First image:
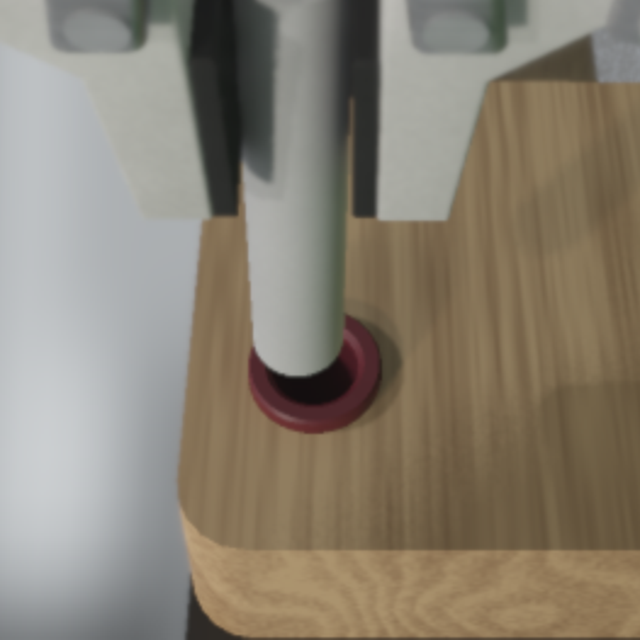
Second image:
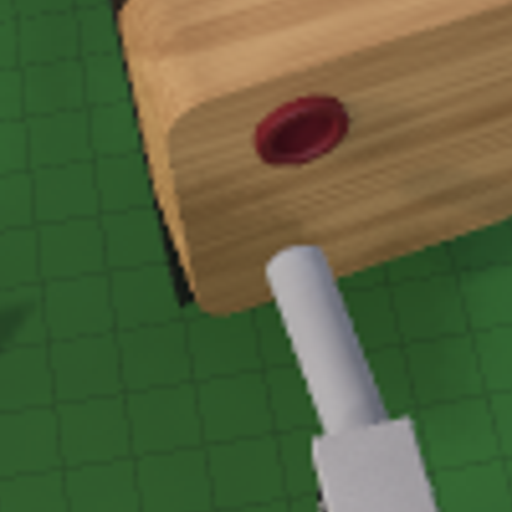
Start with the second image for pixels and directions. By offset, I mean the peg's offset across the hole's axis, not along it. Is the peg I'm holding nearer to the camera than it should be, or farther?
It's nearer than it should be.

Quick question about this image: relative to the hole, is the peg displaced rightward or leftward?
It's displaced leftward.

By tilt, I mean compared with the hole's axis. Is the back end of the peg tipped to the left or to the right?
left

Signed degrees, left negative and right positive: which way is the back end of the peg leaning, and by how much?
-2°
